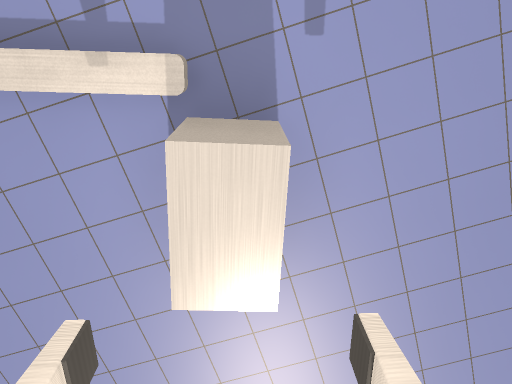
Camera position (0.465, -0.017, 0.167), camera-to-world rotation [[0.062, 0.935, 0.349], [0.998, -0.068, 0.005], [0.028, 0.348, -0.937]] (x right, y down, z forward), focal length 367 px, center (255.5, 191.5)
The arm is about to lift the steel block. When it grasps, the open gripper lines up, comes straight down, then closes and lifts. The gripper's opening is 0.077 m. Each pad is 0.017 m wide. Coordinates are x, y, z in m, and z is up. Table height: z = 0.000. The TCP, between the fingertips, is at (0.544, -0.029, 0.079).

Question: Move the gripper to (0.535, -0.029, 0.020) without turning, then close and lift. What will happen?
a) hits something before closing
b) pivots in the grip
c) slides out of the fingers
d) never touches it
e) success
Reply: e

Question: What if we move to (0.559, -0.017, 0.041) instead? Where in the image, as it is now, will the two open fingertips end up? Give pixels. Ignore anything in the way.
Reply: (167, 302) and (355, 297)

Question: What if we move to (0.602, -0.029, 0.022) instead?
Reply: (164, 351) and (318, 347)
